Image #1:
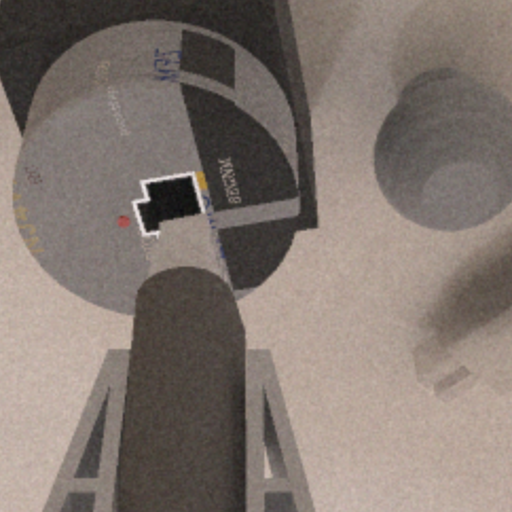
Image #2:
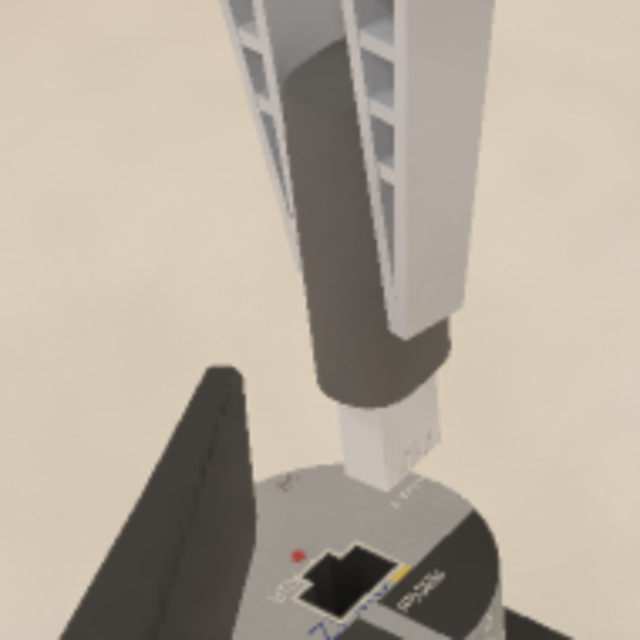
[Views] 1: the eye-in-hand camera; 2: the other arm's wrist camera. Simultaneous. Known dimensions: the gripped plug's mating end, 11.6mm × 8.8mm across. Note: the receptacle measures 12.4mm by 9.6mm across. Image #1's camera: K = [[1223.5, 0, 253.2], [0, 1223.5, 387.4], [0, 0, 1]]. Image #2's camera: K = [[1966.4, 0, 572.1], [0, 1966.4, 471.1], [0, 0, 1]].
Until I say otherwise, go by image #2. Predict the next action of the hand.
Move the gripped plug 8 mm left and 1 mm towards the camera. Then slide it straight in.
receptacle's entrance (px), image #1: (177, 211)
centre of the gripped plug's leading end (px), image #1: (194, 249)
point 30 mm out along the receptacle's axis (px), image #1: (168, 339)
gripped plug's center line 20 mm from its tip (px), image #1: (190, 343)
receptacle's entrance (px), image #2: (348, 581)
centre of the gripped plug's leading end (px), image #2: (394, 459)
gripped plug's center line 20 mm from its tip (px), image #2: (381, 333)
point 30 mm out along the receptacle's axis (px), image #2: (324, 404)
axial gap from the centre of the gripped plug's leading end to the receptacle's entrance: 19 mm
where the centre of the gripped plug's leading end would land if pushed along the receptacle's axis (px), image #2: (405, 567)
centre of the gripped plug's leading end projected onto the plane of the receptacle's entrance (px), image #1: (198, 173)
